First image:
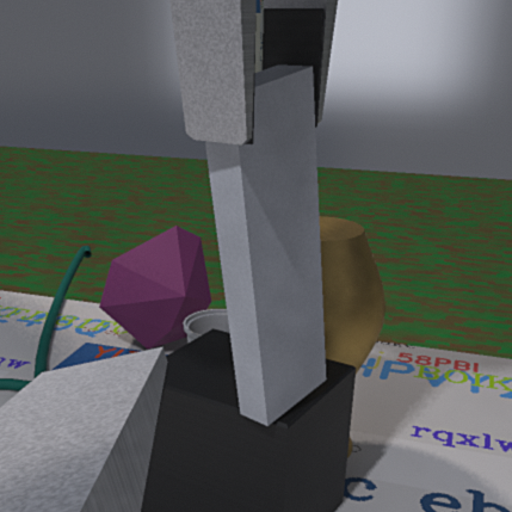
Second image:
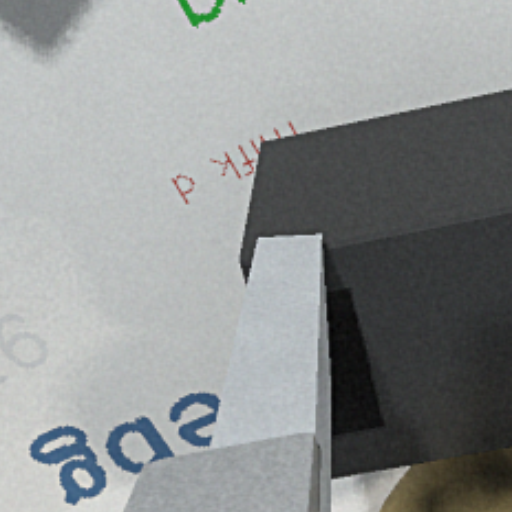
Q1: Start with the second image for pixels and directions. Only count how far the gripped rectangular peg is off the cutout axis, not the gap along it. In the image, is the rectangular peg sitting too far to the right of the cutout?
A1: No

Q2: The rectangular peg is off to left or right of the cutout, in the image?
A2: Left

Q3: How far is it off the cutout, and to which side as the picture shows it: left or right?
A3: 8 mm to the left

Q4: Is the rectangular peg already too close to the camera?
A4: Yes

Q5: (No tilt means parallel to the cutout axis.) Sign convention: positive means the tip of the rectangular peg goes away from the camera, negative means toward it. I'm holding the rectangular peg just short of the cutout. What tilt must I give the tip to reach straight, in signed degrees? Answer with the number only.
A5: -9.0

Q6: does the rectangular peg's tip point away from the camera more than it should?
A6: yes

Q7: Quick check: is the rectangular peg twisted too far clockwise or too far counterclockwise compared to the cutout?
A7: clockwise

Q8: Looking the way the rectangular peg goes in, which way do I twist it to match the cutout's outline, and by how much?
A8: Counterclockwise, 9.6°

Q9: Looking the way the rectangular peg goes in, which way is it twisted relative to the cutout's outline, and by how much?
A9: Clockwise, 9.6°

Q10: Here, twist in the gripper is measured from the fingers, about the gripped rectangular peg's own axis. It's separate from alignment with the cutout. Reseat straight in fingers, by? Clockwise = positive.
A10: -9.7°

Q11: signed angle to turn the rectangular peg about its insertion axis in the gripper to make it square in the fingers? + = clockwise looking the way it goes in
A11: -9.7°
